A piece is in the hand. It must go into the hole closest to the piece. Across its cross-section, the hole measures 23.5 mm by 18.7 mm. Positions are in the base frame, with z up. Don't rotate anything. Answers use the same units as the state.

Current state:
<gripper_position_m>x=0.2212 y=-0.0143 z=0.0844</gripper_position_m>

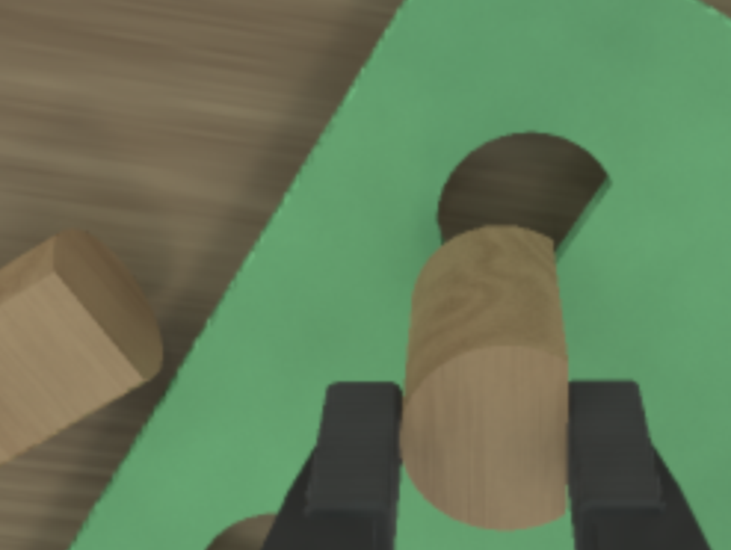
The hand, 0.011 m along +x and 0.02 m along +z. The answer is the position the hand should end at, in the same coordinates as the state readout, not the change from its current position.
x=0.2322 y=-0.0143 z=0.1044
